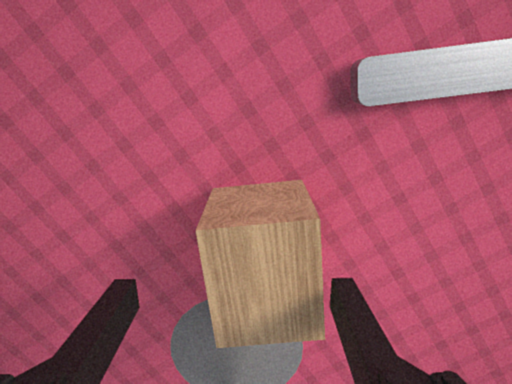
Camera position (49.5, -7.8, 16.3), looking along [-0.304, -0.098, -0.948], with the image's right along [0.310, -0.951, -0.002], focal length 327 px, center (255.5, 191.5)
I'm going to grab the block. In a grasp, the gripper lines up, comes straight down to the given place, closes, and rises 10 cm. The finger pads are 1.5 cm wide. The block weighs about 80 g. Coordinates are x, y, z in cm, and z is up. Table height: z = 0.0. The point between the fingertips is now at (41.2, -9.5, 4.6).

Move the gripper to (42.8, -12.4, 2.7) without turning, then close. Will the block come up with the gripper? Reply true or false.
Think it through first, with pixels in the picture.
Open fingertips: (219, 258) and (391, 257)
Their height above the table: 2.7 cm
Way in: a finger hits the block at (212, 304).
Answer: false
